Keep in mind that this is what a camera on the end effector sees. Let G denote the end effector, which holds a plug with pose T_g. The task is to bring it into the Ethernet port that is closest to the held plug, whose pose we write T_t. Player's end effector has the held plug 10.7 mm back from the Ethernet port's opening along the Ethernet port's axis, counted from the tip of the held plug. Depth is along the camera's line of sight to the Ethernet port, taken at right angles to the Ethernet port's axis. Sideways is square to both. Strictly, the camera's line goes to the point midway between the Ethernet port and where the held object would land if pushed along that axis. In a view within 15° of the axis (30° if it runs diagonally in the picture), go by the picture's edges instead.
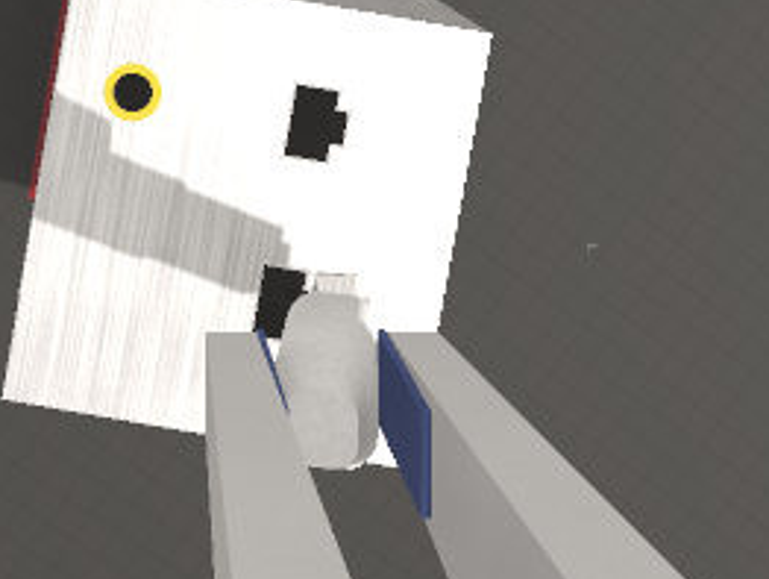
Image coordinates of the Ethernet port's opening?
[279, 303]
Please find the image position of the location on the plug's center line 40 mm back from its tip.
[324, 400]
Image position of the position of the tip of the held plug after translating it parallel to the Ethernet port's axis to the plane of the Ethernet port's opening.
[325, 282]
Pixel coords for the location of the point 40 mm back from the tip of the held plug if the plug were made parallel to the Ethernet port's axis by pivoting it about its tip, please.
[396, 447]
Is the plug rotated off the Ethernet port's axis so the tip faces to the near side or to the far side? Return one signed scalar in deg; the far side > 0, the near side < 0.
12
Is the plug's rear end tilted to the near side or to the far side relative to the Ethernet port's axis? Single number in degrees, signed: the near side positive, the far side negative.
12
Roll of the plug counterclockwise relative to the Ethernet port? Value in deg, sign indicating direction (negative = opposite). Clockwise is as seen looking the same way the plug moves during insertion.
10
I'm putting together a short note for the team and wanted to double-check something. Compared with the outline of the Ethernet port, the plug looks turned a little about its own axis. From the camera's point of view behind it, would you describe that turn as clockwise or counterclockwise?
Counterclockwise
